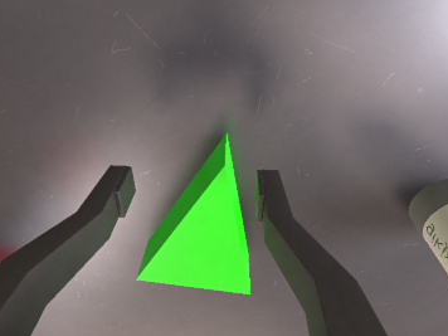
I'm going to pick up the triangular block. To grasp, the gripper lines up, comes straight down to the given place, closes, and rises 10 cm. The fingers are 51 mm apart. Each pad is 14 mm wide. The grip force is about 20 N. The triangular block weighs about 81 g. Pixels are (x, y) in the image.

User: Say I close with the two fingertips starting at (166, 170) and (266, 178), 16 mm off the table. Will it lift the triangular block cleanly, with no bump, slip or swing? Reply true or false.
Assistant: true
